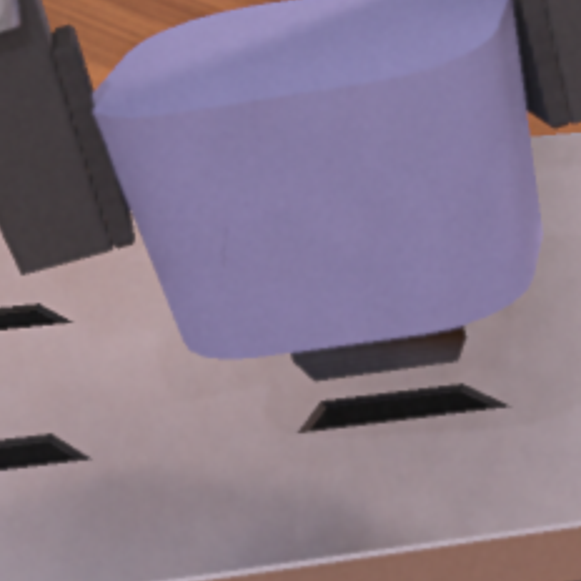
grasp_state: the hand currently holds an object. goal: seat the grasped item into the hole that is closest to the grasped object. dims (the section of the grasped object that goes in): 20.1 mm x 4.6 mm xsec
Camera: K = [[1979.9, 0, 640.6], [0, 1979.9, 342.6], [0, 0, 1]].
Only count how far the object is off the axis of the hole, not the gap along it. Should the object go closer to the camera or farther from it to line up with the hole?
Farther
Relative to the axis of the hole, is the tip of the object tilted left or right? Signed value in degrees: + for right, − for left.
11
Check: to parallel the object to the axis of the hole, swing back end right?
yes
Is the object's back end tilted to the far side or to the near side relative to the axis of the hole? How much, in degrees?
1° to the near side
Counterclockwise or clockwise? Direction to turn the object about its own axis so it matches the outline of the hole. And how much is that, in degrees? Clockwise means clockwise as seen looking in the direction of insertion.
20° counterclockwise
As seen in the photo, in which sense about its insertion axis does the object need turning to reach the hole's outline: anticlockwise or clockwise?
anticlockwise
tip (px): (388, 364)
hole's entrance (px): (399, 405)
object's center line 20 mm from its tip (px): (346, 202)
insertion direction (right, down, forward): [-0.01, 0.92, 0.39]
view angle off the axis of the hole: 65°
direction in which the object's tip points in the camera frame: [0.17, 0.89, 0.43]
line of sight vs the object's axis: 65°
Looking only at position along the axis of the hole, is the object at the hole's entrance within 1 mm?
no
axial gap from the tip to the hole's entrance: 1.21 cm
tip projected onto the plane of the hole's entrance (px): (393, 459)
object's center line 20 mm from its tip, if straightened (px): (380, 197)
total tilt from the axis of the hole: 11°
